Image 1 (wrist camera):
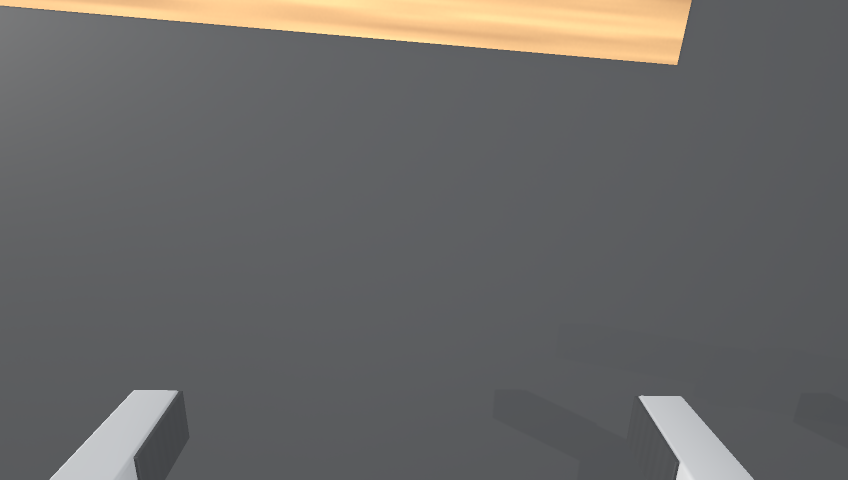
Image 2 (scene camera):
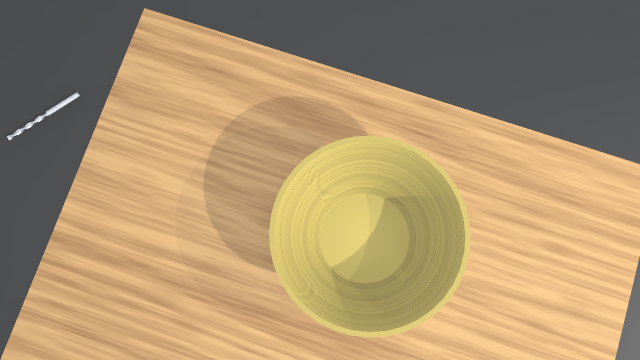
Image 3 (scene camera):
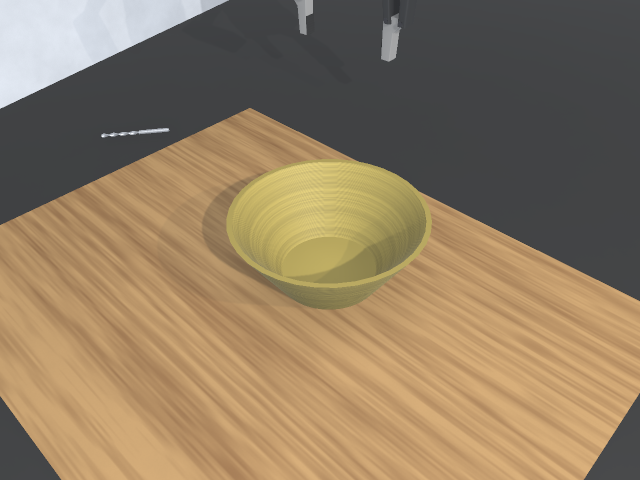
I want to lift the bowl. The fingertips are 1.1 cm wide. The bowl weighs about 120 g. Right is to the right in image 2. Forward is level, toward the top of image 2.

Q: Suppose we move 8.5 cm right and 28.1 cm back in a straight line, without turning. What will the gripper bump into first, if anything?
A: Nothing
